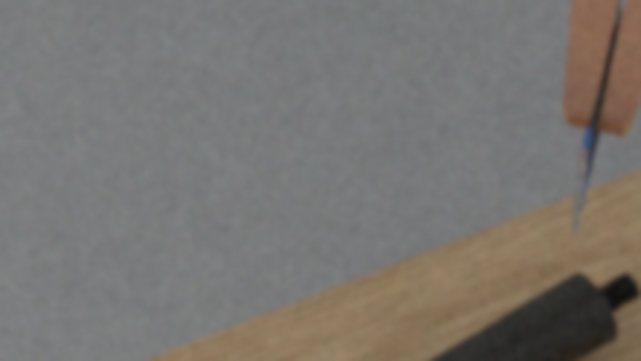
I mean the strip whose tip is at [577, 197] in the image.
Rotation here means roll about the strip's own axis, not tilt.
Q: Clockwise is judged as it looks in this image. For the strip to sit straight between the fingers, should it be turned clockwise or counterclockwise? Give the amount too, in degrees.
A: 5° clockwise
